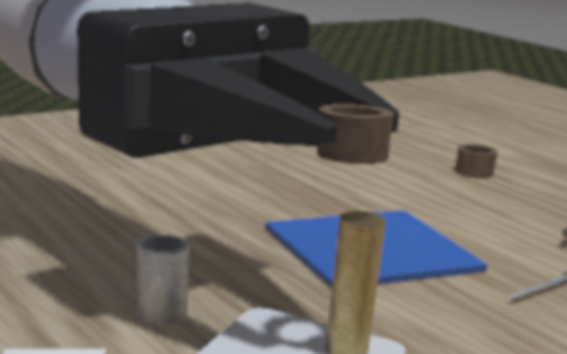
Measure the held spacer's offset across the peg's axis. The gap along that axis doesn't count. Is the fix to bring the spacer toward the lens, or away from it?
Toward the lens, 6.0 mm.
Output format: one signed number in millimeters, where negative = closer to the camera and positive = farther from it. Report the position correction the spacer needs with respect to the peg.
-6.0
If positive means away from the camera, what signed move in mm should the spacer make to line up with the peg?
-6.0 mm
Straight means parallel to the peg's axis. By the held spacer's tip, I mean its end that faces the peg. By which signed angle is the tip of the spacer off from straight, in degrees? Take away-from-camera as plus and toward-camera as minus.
-4°
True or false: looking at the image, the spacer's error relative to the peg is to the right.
False
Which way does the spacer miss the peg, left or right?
left
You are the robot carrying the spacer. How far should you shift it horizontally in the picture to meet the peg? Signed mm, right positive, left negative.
+5.5 mm
